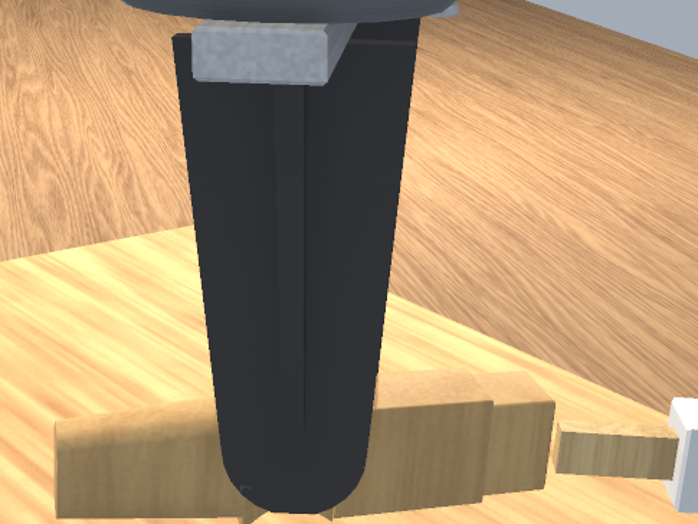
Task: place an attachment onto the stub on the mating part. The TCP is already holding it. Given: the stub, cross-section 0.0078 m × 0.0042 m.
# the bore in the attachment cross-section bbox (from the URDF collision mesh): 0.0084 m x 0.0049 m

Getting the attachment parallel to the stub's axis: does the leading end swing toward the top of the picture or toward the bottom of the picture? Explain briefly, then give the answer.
Leading end at (535, 428)
50 mm back along its center line: (243, 453)
If it were straight, that would be at (239, 410)
The difference has a component of 42.2 px toward the bottom of the picture
At about 6.34 px/mm, that's 42.2 / 6.34 = 6.7 mm
Its rear end leans asin(6.7 / 50) = 8° that way, so its leading end points toward the top of the picture
=> down

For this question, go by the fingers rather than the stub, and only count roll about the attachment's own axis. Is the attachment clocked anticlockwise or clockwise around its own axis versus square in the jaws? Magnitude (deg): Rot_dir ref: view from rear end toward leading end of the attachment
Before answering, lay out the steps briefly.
Across its leading end, its midline runs from (529, 472) to (540, 384)
Square in the fingers, that would run from (529, 471) to (540, 384)
So it's rolled about 0°
=> 0°

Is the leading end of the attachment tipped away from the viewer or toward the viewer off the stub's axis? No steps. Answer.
away

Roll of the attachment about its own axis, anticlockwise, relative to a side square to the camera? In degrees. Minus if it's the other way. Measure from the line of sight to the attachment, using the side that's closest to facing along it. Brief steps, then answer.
Across its leading end, its midline runs from (529, 472) to (540, 384)
Square to the camera, that would run from (539, 478) to (530, 380)
So it's rolled about 30° clockwise
=> -30

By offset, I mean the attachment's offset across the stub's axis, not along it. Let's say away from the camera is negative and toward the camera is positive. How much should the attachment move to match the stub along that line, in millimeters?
+2.8 mm

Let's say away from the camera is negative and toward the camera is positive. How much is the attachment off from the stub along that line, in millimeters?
-2.8 mm

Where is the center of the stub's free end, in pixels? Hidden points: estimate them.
(556, 446)

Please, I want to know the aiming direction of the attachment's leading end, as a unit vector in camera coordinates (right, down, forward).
[0.94, 0.00, 0.35]

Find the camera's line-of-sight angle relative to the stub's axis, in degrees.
79

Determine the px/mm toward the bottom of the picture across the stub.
6.1

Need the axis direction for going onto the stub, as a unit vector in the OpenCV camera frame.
[0.99, 0.08, 0.07]

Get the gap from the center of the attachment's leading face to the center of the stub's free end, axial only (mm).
3.4

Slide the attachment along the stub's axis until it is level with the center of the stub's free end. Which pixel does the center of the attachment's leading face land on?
(554, 430)
